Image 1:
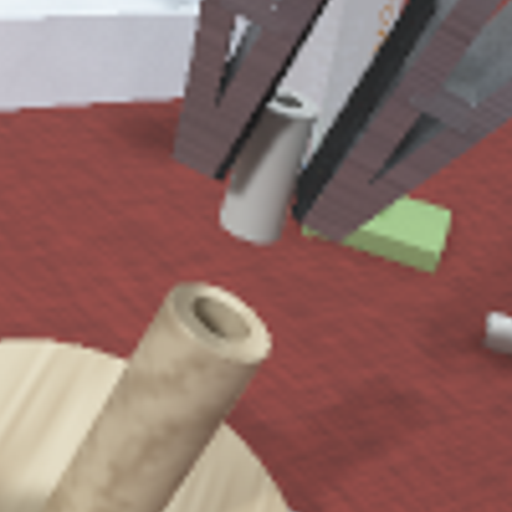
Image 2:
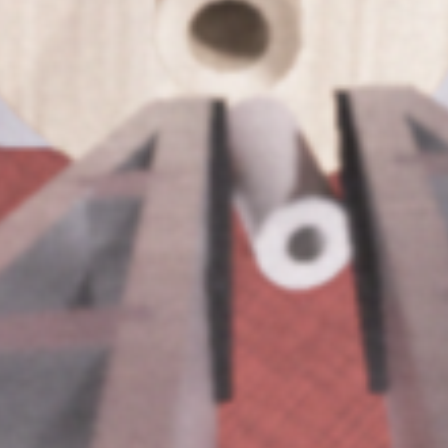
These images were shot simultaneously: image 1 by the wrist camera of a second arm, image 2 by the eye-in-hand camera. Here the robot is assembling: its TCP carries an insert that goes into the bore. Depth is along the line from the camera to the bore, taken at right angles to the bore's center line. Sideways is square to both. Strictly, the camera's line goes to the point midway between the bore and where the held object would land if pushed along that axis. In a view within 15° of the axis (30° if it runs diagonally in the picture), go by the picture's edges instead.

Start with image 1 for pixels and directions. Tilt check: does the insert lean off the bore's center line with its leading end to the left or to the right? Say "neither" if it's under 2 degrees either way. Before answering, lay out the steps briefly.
Leading end at [250, 225]
10 mm back along its center line: [276, 138]
If it were straight, that would be at [296, 146]
The difference has a component of 21.4 px to the left
At about 10.27 px/mm, that's 21.4 / 10.27 = 2.1 mm
Its rear end leans asin(2.1 / 10) = 12° that way, so its leading end points to the right
So: Right

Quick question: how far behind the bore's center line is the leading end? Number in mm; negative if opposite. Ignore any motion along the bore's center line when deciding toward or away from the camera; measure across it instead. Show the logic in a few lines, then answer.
Image 1: leading end at [250, 225], bore at [221, 319]
Image 2: leading end at [255, 135], bore at [228, 35]
Let g be the gap along the axis, d the offset away from image 1's camera, and s the offset to the right in image 1
s ≈ -2.3 mm
In image 1 it looks 9.7 mm out along the axis: 0.87 g + 0.49 d = 9.7
In image 2 it looks 7.2 mm out along the axis: 0.47 g + 0.87 d - 0.12 s = 7.2
Solving: g = 9.6 mm, d = 2.8 mm
So: +2.8

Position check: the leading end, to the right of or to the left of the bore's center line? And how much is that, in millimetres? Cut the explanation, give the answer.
Left, 2.3 mm
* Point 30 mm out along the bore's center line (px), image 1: [364, 78]
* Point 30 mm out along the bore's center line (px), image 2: [230, 272]
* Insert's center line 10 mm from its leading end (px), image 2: [290, 209]
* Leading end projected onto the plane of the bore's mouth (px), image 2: [253, 69]
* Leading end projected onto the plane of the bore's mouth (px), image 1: [208, 296]
